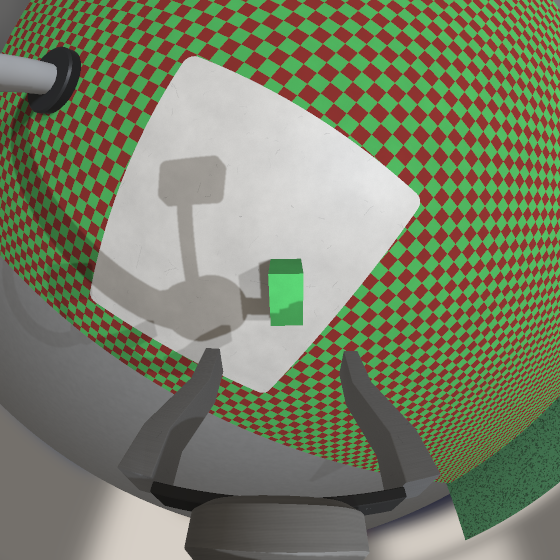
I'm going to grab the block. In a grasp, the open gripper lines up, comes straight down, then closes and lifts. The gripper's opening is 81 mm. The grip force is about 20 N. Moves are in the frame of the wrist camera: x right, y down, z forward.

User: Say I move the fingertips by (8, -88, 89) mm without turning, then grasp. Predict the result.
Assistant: The fingers miss it, and close on air.
